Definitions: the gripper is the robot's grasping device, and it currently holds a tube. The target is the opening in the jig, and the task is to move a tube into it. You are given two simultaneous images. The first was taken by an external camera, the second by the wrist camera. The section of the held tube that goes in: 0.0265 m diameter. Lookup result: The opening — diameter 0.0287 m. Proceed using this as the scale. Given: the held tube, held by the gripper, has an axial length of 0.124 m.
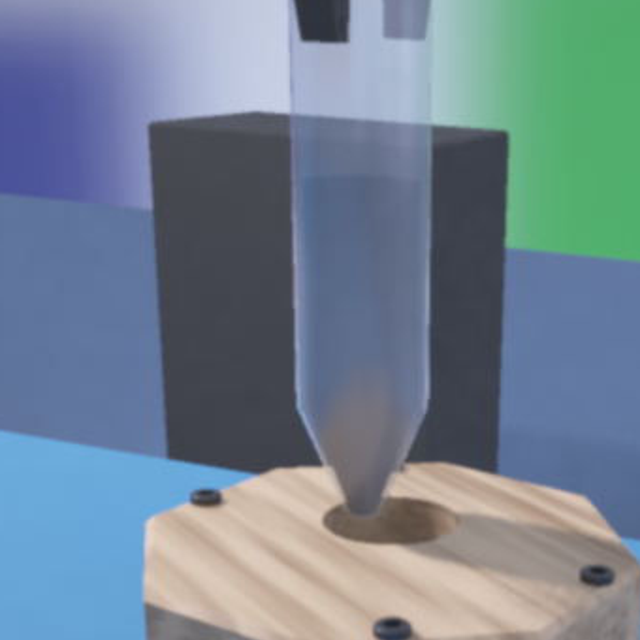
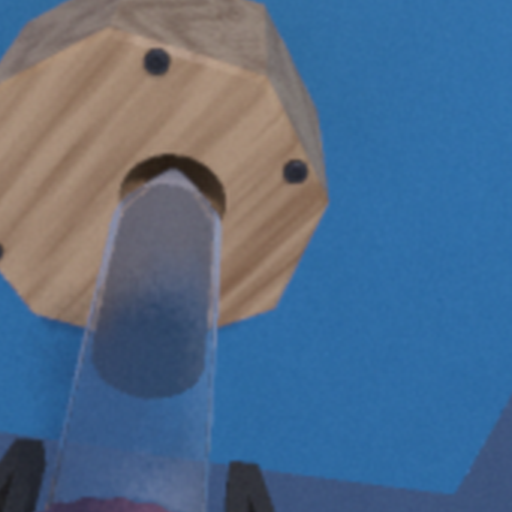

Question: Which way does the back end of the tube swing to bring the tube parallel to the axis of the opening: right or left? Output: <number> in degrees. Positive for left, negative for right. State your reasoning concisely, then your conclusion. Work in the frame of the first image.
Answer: Tip at (363, 514)
50 mm back along its center line: (362, 276)
If it were straight, that would be at (362, 277)
The difference has a component of 0.5 px left
At about 5.1 px/mm, that's 0.5 / 5.1 = 0.1 mm
Its back end leans asin(0.1 / 50) = 0° that way
=> 0
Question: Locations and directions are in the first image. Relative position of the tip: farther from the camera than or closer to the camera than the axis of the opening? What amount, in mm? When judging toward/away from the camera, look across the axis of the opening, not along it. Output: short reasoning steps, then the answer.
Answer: The first image: tip at (363, 514), opening at (391, 519)
The second image: tip at (173, 180), opening at (172, 200)
Let g be the gap along the axis, d the offset away from the first image's camera, and s the offset to the right in the first image
s ≈ -5.8 mm
In the first image it looks 1.0 mm out along the axis: 0.93 g + 0.36 d = 1.0
In the second image it looks -0.6 mm across the axis (right is positive): 0.88 d + 0.47 s = -0.6
Solving: g = 0.1 mm, d = 2.4 mm
=> 2.4 mm farther
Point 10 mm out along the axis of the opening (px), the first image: (391, 474)
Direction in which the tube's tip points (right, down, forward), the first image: [-0.04, 0.94, 0.35]
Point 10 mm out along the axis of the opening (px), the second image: (168, 221)
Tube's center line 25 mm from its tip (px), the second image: (165, 234)
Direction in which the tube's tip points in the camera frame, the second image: [0.09, -0.71, 0.70]
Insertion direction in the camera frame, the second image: [0.11, -0.71, 0.69]
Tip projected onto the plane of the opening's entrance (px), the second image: (173, 180)
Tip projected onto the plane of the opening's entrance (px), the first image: (363, 515)
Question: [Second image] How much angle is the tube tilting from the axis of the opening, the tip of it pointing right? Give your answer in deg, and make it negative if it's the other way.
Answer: -1
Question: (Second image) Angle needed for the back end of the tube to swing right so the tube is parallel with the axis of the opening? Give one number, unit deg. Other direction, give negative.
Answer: -1
